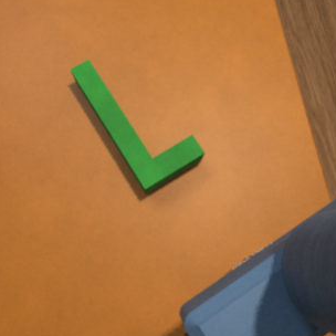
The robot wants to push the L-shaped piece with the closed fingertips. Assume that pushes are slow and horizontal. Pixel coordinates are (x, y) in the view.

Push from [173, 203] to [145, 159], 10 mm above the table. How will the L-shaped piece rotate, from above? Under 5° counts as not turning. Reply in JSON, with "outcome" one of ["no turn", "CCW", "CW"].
{"outcome": "no turn"}

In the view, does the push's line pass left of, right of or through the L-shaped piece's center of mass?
Through it

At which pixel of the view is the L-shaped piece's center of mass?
[131, 133]

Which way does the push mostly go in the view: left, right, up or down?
up
